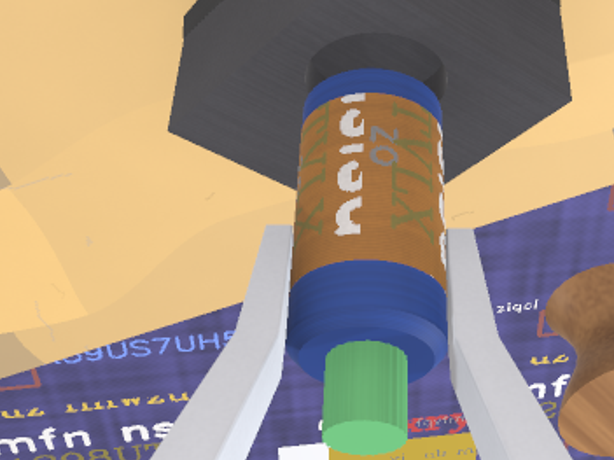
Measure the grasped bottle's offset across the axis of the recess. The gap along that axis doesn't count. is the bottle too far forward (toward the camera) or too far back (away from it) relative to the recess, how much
too far back, 1 mm
